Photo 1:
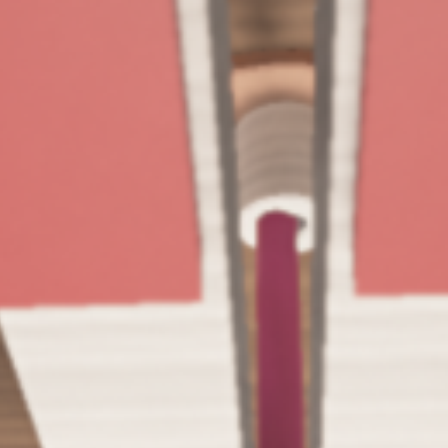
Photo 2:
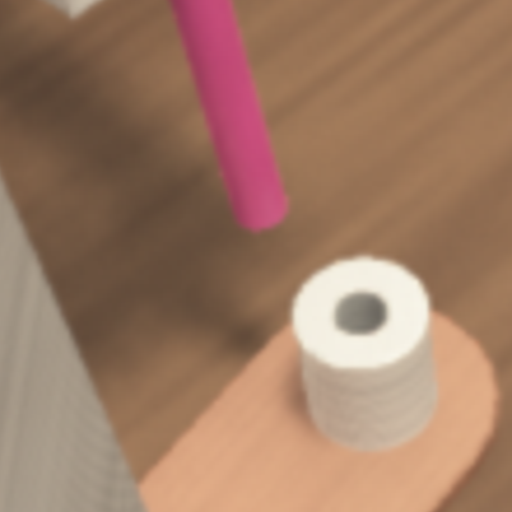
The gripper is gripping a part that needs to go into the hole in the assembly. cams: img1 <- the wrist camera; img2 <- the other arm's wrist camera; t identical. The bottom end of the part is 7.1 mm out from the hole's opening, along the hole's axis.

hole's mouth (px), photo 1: (286, 227)
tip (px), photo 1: (276, 223)
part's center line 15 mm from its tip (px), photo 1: (278, 325)
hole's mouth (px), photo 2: (360, 310)
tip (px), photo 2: (260, 209)
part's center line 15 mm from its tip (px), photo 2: (227, 95)
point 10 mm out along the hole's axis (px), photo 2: (351, 247)
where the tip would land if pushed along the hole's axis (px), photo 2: (269, 254)
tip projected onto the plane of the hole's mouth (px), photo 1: (275, 174)
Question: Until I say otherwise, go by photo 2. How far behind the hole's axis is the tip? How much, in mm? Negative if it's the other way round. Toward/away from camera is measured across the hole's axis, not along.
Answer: 8.5
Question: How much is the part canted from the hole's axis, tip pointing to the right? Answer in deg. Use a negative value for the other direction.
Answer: 4
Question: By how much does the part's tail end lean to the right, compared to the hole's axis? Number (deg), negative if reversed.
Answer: -4
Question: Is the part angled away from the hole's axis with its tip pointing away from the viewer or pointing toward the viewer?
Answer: toward
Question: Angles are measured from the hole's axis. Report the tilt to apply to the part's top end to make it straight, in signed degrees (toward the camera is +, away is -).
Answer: +6°
